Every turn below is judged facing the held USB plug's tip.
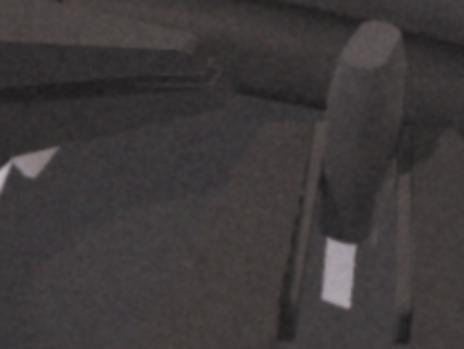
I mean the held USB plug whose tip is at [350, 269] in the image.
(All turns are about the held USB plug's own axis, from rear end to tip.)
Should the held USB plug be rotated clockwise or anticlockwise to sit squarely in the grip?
Clockwise
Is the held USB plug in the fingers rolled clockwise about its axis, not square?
No
